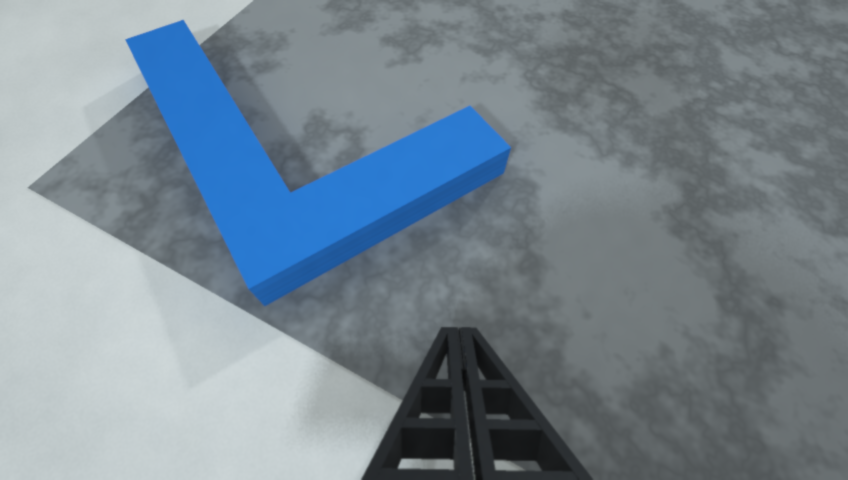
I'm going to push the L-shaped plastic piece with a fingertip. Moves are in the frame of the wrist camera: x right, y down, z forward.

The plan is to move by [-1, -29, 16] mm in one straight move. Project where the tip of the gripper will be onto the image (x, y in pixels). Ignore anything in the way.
[451, 231]

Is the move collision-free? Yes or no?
Yes
